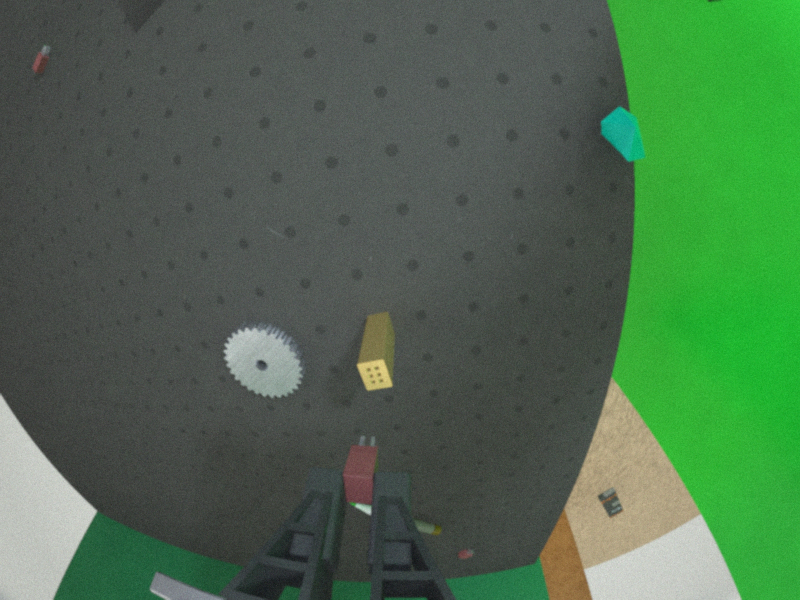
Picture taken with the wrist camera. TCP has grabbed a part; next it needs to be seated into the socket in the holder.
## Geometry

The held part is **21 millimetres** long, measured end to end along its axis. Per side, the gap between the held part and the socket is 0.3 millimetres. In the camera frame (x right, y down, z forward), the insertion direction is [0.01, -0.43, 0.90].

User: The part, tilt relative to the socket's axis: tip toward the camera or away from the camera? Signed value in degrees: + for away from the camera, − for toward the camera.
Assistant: +13.0

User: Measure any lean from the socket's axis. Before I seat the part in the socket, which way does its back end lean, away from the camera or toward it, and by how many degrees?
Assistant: Toward the camera, by 13.0 degrees.
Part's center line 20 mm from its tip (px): (359, 487)

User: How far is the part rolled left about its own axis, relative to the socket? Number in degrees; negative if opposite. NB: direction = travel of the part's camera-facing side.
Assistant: -14.4

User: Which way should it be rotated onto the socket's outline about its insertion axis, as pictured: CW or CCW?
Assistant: CCW

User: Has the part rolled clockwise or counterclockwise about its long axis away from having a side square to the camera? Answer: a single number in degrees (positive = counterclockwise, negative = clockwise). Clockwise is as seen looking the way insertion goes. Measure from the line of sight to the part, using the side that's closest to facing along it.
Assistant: +11.1
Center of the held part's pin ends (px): (368, 445)
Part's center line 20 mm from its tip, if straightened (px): (362, 497)
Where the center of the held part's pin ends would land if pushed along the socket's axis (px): (376, 375)
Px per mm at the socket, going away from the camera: 1.8
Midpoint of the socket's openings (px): (375, 375)
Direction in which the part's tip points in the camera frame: [0.05, -0.21, 0.98]
